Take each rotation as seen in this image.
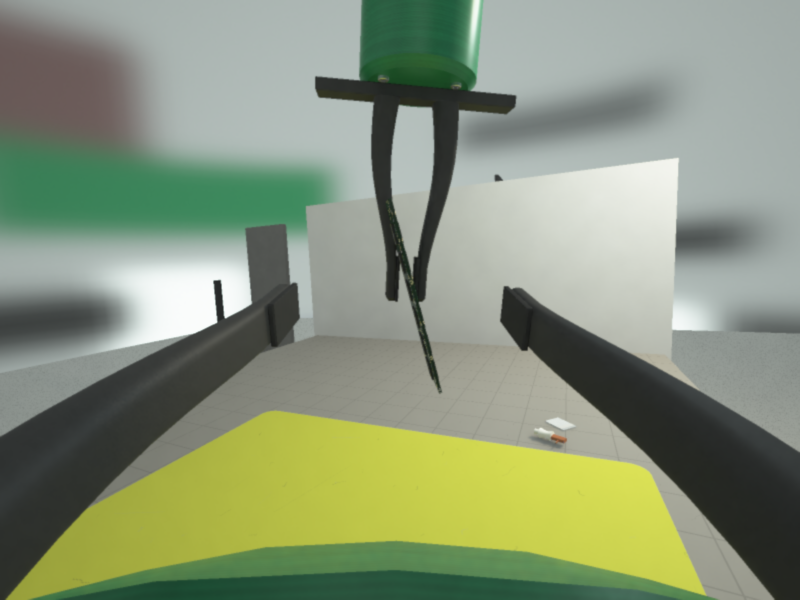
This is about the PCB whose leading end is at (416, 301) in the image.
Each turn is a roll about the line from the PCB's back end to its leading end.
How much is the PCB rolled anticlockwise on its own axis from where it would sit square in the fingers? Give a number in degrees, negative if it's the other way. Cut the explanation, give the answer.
18
